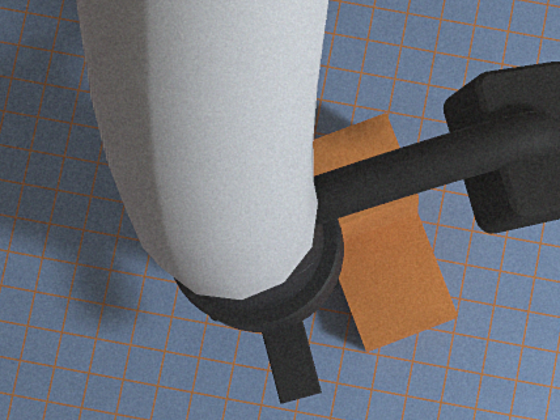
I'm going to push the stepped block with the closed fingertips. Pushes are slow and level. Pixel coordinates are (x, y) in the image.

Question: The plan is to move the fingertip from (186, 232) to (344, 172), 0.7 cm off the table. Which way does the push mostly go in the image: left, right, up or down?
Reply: right

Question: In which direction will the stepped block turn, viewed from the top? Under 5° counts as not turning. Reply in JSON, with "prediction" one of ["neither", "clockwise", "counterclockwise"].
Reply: {"prediction": "clockwise"}
